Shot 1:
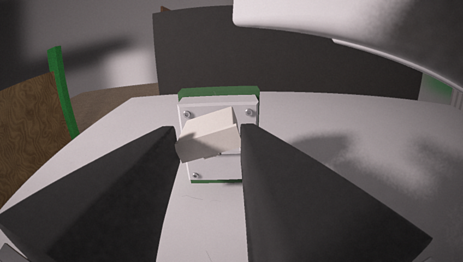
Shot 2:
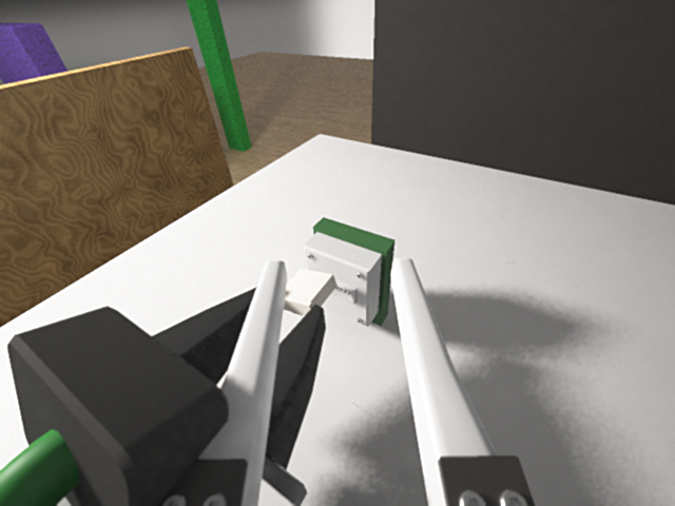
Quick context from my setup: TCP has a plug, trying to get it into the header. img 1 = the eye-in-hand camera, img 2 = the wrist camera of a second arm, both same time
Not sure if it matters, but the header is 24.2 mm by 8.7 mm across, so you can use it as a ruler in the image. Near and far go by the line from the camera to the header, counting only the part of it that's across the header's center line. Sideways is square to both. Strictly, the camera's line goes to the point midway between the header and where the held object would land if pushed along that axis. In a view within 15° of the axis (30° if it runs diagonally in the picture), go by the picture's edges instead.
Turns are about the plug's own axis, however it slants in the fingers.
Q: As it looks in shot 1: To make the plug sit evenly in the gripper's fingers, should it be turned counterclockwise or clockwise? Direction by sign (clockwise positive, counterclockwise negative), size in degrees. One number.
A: 16
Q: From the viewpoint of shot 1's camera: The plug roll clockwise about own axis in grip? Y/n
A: No
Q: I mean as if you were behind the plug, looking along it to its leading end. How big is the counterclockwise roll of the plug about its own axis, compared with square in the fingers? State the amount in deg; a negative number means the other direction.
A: 16
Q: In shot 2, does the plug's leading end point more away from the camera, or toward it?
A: Away
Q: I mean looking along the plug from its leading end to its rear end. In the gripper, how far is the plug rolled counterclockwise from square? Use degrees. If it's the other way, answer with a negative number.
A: -16
